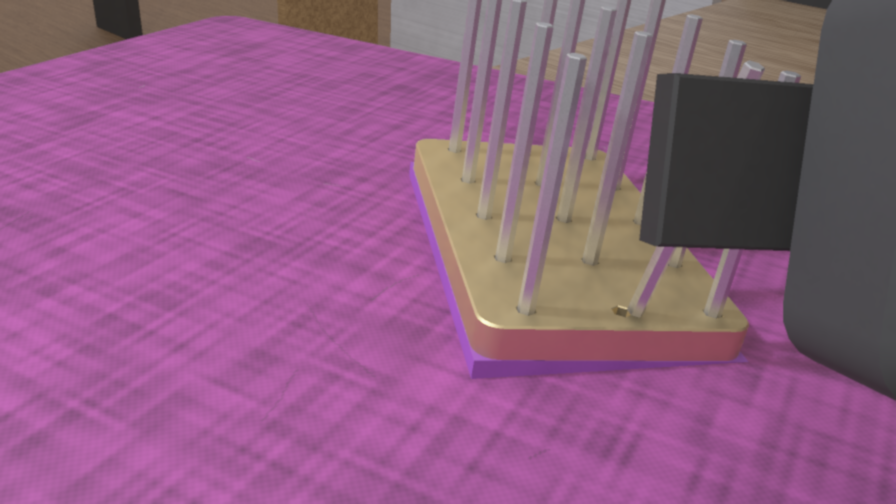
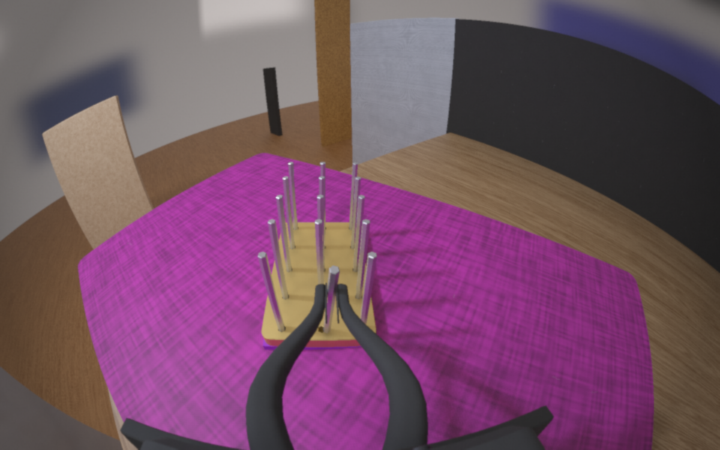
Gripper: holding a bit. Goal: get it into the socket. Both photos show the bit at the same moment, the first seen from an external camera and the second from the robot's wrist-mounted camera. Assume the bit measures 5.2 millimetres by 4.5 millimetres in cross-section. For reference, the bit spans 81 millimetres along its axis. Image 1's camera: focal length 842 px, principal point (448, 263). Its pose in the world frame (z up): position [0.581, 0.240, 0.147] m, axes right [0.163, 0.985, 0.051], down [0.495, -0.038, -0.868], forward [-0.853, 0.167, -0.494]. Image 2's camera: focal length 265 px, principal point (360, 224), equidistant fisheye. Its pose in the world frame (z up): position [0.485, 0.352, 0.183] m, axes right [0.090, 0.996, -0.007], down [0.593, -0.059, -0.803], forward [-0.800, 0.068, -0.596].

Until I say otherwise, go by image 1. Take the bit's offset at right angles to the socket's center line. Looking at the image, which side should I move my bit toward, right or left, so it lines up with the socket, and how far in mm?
Left, 3.8 mm
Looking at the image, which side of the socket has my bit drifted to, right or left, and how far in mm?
Right, 3.8 mm
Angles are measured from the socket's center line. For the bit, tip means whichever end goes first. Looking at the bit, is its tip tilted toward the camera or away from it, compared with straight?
away
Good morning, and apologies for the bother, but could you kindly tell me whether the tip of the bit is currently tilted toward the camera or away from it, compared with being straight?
Away
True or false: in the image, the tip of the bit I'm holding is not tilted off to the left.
False
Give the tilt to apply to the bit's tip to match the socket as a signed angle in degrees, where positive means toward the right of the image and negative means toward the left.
+8°
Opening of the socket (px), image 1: (621, 311)
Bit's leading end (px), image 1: (634, 312)
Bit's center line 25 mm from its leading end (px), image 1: (666, 247)
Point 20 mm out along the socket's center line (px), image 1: (637, 252)
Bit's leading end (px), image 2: (326, 330)
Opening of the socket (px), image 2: (321, 329)
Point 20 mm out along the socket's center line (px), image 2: (320, 314)
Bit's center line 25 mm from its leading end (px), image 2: (328, 317)
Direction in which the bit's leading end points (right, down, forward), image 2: [-0.15, 0.68, 0.71]
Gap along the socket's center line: 0.6 mm
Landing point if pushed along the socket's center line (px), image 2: (326, 330)
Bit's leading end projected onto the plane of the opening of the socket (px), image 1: (634, 314)
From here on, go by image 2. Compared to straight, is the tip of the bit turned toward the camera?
No
